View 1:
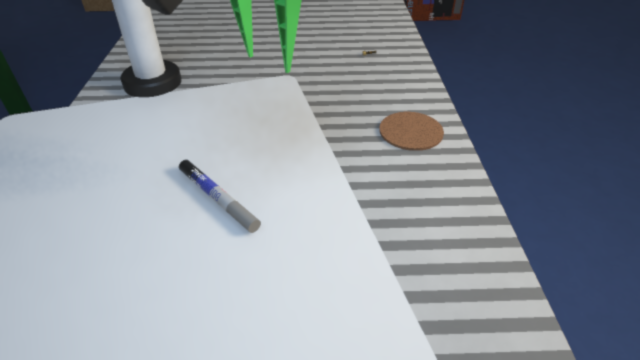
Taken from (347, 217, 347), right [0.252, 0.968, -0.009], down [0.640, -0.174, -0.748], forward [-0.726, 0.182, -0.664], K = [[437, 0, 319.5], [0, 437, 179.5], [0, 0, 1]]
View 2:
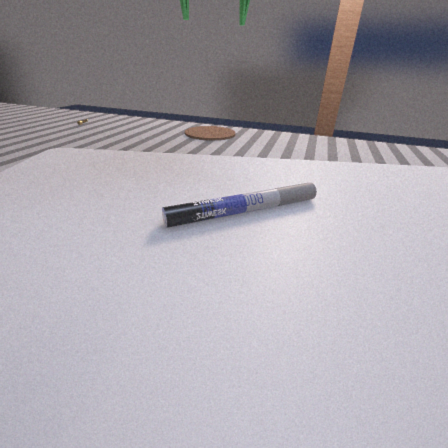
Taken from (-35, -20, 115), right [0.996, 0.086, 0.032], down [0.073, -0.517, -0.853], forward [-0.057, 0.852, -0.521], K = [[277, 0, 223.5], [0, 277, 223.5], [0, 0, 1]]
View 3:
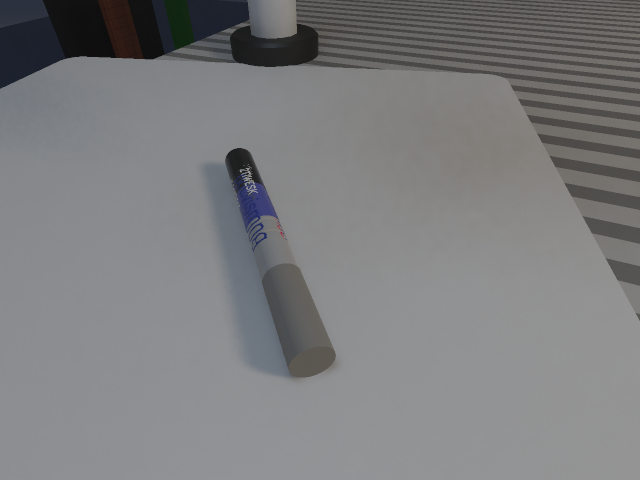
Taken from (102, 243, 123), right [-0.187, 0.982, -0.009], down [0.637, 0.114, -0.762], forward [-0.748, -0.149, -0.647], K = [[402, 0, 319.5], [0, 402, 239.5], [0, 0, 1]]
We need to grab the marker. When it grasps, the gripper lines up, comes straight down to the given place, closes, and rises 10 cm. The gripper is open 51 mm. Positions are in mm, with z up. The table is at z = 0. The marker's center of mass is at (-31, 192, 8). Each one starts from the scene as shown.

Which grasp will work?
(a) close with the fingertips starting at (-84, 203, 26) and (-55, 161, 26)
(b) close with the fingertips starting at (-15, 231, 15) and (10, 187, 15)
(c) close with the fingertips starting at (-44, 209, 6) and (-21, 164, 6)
(c)

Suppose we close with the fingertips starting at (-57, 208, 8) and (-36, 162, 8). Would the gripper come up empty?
No.

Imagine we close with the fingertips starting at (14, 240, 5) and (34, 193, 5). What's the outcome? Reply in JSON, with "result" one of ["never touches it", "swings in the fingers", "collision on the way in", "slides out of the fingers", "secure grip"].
{"result": "secure grip"}

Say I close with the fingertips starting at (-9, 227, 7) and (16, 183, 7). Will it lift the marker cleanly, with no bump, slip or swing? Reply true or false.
true
